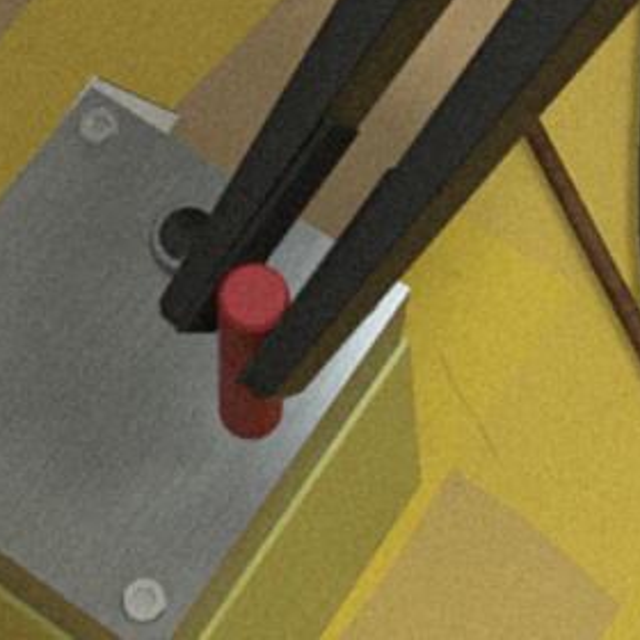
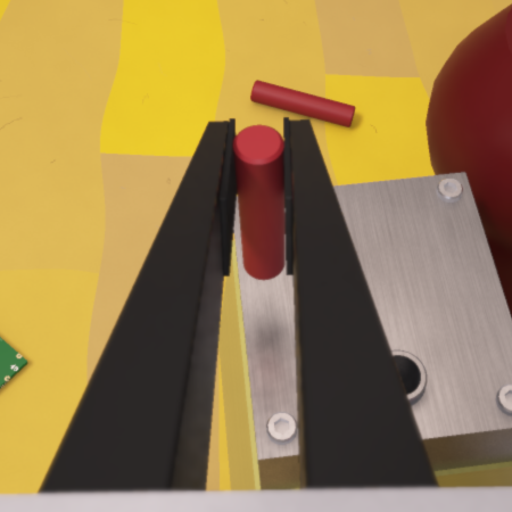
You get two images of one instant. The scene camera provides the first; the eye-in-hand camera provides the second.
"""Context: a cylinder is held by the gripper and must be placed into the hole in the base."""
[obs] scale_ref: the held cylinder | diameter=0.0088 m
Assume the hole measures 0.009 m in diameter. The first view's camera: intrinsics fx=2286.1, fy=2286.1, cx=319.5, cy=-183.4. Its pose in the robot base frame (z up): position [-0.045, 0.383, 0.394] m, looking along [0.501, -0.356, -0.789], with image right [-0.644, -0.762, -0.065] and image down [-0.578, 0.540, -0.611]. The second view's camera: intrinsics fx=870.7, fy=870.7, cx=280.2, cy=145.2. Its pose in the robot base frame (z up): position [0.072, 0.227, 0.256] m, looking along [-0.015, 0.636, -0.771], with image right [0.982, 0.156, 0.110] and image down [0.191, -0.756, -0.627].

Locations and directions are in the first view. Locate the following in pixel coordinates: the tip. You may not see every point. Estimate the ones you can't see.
(250, 410)
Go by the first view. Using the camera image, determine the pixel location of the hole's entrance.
(189, 234)
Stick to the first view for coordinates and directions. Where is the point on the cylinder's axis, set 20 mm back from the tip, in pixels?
(252, 357)
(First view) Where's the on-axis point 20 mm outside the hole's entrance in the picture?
(187, 177)
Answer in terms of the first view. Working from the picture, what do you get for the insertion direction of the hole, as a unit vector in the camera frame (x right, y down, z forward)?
[-0.04, 0.56, 0.83]
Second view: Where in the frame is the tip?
(264, 263)
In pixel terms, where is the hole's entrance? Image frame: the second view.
(399, 375)
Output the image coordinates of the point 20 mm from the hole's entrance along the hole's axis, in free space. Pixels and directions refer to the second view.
(409, 332)
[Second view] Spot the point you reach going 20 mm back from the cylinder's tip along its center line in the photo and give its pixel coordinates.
(261, 209)
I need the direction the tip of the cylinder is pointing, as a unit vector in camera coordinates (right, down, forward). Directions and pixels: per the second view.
[0.01, 0.62, 0.79]
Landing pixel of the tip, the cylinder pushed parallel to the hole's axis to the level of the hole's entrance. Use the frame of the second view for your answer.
(265, 298)
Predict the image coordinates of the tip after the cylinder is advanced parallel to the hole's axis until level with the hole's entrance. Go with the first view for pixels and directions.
(249, 447)
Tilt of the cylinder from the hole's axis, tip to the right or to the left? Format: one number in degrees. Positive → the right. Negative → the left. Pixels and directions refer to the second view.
0
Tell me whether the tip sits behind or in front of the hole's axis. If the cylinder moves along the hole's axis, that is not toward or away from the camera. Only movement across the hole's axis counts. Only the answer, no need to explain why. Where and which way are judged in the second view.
Behind
